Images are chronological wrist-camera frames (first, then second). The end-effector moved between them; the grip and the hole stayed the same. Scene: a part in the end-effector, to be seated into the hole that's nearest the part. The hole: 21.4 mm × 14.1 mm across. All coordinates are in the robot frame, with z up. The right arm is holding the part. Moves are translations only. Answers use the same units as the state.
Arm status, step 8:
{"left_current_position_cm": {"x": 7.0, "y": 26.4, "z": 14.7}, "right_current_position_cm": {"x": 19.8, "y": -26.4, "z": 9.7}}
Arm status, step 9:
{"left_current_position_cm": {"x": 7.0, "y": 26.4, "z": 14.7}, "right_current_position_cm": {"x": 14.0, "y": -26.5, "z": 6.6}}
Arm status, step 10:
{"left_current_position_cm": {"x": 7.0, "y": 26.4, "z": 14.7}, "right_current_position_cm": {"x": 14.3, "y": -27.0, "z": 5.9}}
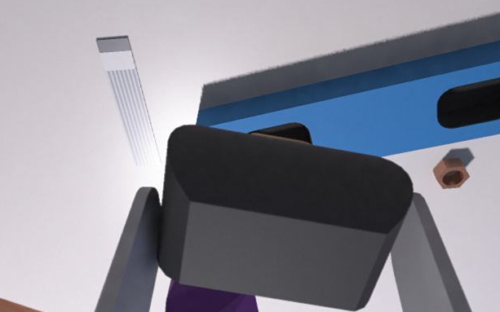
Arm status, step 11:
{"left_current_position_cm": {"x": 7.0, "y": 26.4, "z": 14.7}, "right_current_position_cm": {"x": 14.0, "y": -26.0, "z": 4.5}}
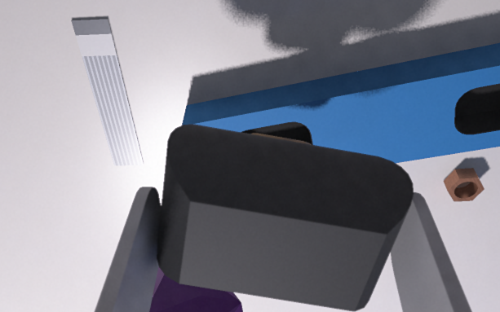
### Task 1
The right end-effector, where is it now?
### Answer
{"x": 14.0, "y": -26.0, "z": 4.5}
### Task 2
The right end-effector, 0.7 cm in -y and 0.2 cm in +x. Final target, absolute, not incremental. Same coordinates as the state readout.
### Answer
{"x": 14.2, "y": -26.7, "z": 4.5}
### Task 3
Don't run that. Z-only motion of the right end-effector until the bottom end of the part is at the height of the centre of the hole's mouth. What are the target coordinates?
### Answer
{"x": 14.0, "y": -26.0, "z": 3.1}
